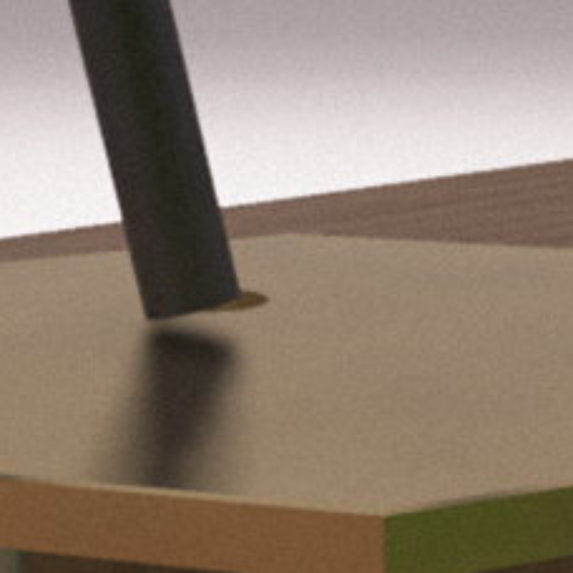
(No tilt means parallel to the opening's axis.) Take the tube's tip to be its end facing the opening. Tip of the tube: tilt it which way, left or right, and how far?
13° to the left
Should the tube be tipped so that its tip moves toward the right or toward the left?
Its tip should move toward the left.
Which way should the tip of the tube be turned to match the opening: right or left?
Left
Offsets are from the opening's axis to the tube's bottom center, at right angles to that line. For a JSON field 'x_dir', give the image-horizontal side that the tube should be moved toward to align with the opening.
right
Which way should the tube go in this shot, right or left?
It should go right.
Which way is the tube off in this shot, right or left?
It's off to the left.
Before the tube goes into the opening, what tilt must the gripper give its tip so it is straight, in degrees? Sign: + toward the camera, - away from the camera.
-4°
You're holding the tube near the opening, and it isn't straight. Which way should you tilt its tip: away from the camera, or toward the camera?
away
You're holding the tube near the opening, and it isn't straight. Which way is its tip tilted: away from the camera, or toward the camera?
toward
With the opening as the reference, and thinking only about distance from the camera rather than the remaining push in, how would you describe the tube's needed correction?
Further from the camera
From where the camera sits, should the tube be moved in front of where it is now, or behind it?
behind
